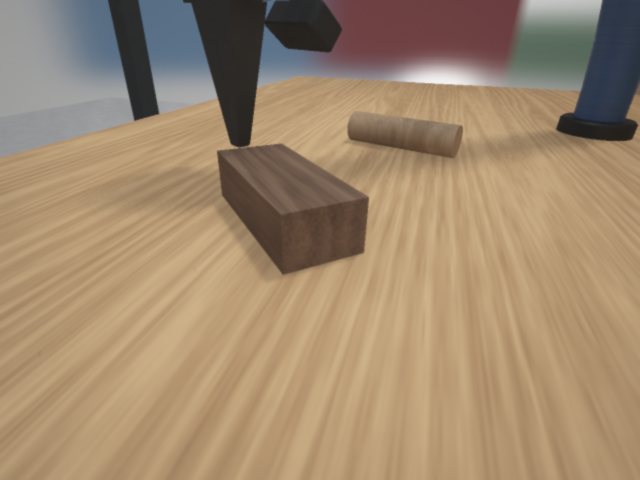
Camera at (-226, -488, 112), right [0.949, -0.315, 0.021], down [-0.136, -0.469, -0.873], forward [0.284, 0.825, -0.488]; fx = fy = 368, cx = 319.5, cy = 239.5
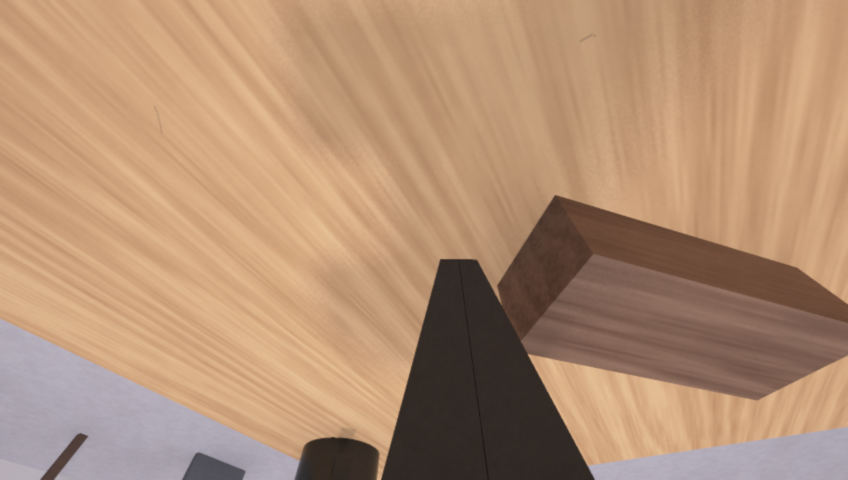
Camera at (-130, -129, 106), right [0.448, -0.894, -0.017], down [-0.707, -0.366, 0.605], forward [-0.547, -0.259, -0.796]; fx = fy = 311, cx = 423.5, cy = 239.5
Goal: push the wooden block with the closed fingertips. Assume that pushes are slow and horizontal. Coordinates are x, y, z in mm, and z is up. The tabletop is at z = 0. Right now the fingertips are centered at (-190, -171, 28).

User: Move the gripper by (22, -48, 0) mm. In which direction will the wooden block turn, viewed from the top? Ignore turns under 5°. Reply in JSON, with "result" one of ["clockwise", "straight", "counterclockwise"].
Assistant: {"result": "clockwise"}

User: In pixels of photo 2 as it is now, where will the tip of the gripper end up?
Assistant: (610, 275)
